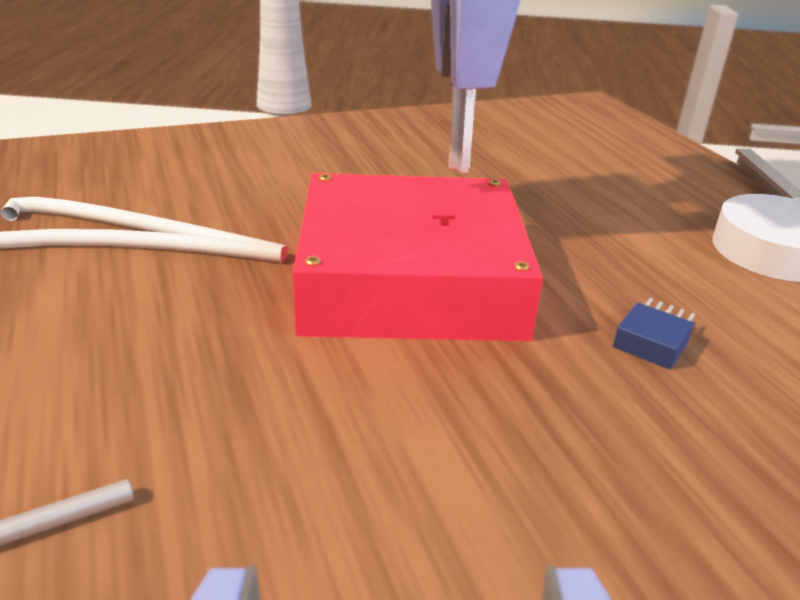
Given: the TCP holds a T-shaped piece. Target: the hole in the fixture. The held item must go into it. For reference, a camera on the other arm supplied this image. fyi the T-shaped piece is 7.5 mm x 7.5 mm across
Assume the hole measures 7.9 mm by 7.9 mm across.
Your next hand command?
Swing the T-shaped piece's back end 5° to the near side, pivoting on its tip. Twist it 13° clockwise, as seen from its back end. Shift the T-shaped piece 4 mm left and 25 mm to the near side. Then push it straight in.
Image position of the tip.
(461, 170)
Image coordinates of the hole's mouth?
(444, 220)
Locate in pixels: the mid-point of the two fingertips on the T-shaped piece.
(464, 80)
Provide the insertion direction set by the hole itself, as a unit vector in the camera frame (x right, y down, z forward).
[-0.04, 0.84, 0.55]
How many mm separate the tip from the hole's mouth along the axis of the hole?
8 mm
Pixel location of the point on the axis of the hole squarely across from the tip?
(446, 198)
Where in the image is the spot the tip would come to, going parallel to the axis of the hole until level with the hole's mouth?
(459, 191)
